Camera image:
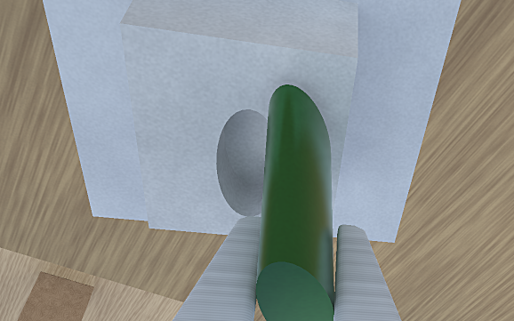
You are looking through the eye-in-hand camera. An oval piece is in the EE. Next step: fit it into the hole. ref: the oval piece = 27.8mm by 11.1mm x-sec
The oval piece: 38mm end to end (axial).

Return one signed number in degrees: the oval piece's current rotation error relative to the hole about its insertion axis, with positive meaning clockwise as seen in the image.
-15
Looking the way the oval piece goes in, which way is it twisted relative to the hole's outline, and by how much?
Counterclockwise, 15°
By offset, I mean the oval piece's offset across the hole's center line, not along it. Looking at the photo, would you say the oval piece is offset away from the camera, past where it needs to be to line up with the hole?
No
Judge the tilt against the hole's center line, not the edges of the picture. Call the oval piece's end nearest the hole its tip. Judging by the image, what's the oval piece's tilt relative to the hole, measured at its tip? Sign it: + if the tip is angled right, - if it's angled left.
-4°
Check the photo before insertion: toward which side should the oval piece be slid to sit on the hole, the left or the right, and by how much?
The left, 9.3 mm
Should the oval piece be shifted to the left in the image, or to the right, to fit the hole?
It should be shifted to the left.
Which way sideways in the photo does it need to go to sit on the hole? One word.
left
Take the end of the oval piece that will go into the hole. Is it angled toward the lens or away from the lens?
Toward the lens
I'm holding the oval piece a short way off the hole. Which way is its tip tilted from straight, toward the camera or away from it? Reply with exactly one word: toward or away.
toward
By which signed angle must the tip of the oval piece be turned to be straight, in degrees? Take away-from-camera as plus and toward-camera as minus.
+6°
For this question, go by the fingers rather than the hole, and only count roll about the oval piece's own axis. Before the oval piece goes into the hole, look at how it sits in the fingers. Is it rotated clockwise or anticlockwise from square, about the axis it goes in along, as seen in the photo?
It's rotated anticlockwise from square.
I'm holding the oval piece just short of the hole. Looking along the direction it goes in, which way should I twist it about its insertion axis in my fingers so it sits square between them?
Clockwise
